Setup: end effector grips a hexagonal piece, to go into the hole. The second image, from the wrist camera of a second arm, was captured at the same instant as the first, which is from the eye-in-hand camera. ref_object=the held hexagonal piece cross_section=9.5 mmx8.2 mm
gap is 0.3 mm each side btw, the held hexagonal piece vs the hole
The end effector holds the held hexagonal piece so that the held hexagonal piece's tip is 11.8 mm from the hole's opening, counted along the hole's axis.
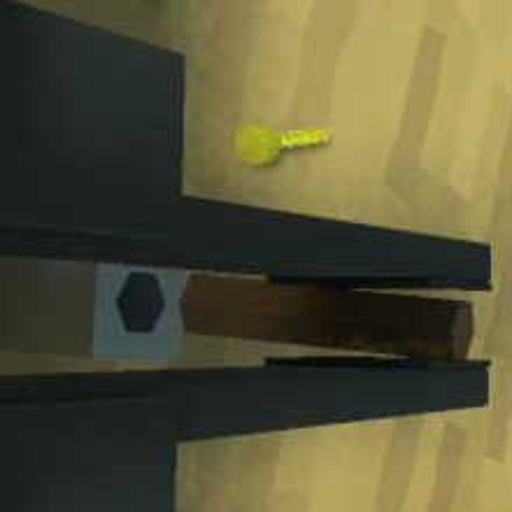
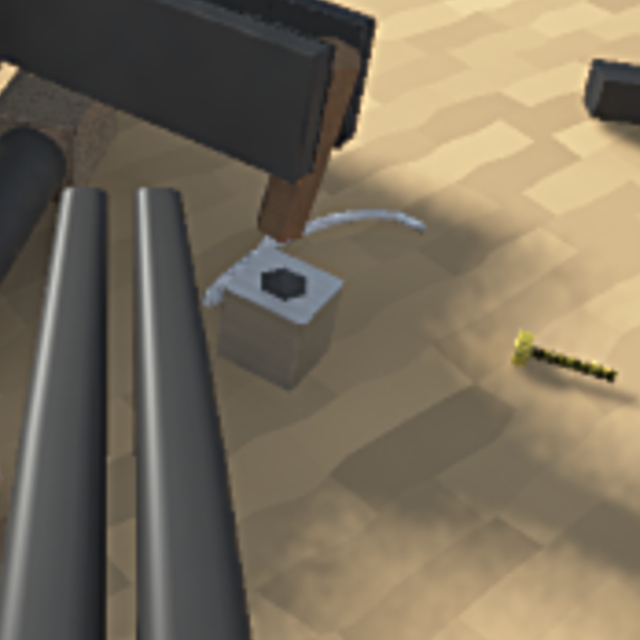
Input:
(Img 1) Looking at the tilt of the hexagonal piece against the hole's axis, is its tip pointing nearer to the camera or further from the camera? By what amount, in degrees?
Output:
9 degrees nearer
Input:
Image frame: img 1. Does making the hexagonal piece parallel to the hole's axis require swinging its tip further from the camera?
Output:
yes
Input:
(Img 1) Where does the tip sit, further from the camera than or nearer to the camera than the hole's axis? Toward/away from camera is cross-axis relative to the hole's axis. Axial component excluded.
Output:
nearer
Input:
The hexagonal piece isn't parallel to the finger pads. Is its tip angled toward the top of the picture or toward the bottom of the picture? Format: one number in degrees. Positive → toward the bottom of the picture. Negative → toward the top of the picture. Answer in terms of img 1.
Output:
-5
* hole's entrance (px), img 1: (141, 302)
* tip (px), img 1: (197, 303)
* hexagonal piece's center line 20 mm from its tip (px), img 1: (334, 317)
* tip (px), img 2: (280, 225)
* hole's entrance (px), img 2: (284, 283)
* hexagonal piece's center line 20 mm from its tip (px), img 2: (307, 141)
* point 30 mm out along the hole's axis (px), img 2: (305, 148)
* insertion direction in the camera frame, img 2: [-0.04, 0.78, 0.62]
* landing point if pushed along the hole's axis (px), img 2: (272, 276)
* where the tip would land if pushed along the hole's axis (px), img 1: (126, 298)
